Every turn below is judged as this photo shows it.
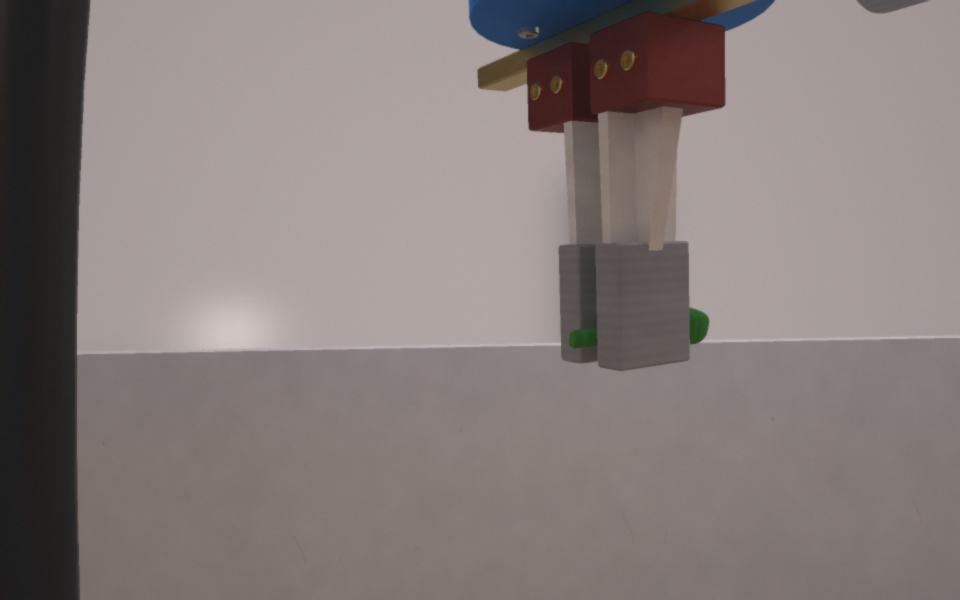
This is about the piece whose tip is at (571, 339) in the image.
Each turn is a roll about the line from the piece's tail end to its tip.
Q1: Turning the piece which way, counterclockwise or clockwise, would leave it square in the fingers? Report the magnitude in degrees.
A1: 12.8 degrees counterclockwise

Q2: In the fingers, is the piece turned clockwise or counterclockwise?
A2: clockwise
